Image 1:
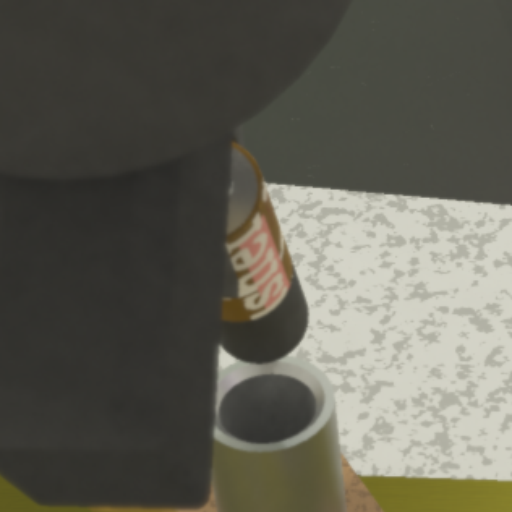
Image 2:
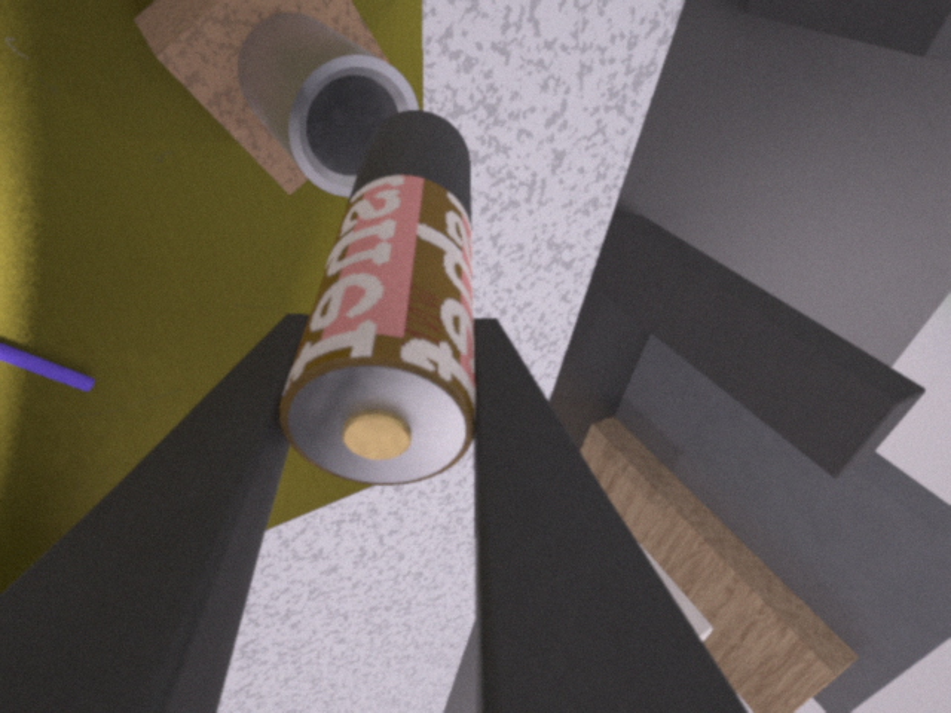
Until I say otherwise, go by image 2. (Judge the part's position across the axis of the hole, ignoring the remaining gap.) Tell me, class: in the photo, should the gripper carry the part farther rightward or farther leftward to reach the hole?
It should carry it farther leftward.
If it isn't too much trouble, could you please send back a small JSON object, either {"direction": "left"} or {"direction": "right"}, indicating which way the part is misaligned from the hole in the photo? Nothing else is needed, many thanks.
{"direction": "right"}
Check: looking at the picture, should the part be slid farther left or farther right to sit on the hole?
Farther left
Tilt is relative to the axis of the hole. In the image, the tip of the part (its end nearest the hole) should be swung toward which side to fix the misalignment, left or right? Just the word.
left
